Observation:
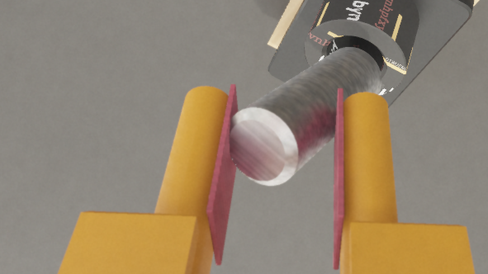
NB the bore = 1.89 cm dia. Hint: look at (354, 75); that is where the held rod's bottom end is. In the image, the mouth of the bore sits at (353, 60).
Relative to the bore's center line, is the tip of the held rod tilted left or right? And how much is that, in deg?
Right, 15.4°

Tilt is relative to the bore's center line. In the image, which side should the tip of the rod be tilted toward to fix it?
Left

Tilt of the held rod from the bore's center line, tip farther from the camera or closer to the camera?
Farther

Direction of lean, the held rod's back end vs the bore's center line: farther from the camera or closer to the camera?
Closer

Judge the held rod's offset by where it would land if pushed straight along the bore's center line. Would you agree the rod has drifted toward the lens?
Yes

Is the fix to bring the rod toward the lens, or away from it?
Away from the lens, 6 mm.

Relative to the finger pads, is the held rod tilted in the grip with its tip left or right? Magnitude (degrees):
Right, 25.3°
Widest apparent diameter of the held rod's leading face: 48 px
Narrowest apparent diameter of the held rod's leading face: 42 px
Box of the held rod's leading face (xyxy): [333, 51, 377, 98]
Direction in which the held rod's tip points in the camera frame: [0.44, -0.27, 0.86]
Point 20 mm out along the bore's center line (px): (337, 107)
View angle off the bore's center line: 46.8°
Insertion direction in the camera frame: [0.29, -0.68, 0.67]
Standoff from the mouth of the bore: 11 mm
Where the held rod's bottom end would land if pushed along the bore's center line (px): (363, 50)
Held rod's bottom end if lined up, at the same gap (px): (345, 85)
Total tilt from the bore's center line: 27.5°
